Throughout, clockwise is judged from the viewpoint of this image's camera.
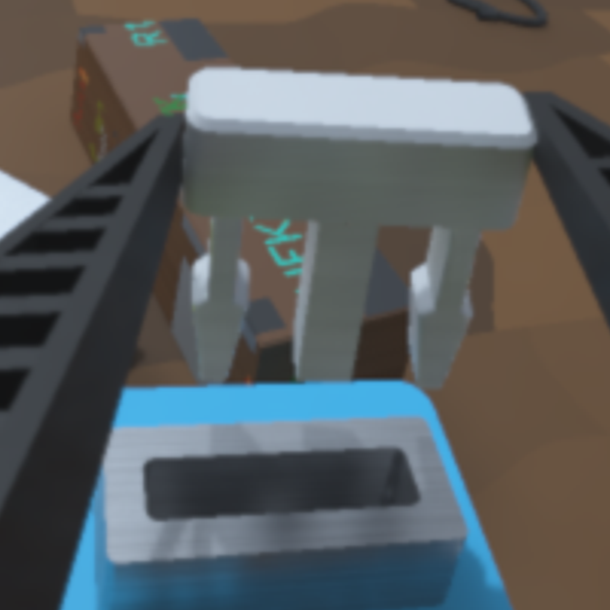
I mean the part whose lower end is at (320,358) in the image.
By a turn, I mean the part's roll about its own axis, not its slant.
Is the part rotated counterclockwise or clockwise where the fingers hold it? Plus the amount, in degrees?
counterclockwise, 3°
